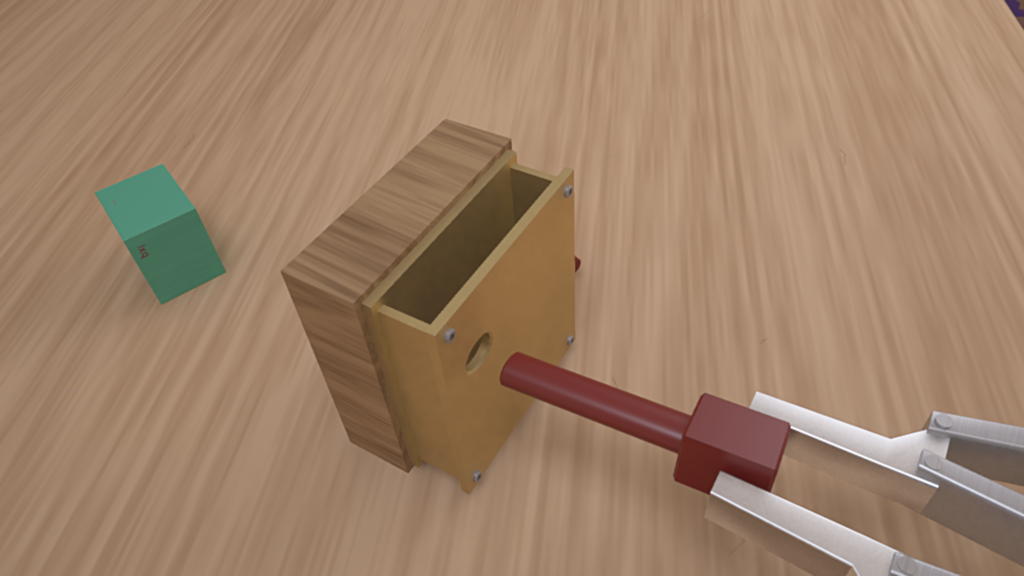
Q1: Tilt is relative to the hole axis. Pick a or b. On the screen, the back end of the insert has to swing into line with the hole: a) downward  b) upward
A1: a
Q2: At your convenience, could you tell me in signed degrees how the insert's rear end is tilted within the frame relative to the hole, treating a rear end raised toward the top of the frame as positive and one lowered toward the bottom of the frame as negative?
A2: +2.8°
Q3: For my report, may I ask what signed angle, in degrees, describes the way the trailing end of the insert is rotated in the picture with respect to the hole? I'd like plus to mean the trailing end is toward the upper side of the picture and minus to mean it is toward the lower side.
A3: +2.8°
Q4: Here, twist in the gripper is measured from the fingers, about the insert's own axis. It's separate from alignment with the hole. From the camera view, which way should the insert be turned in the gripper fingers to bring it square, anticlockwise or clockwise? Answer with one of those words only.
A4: anticlockwise
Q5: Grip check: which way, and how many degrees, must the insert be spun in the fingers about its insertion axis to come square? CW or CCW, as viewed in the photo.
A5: CCW 11.3°
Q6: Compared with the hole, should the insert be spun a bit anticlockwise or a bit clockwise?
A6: anticlockwise
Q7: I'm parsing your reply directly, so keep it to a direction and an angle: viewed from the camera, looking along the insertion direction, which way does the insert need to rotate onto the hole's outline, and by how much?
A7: counterclockwise 11.3°
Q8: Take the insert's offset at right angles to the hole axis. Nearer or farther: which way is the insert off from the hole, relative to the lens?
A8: Farther
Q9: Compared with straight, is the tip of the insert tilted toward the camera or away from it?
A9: The tip is tilted 1.6° toward the camera.
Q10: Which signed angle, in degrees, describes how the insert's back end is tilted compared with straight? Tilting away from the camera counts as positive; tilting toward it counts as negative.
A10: +1.6°
